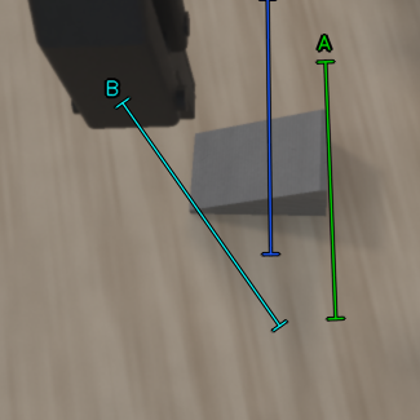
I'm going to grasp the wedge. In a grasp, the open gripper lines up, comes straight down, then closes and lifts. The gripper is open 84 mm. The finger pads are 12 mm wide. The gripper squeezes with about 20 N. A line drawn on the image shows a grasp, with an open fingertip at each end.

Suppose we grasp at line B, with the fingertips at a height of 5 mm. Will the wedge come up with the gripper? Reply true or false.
false
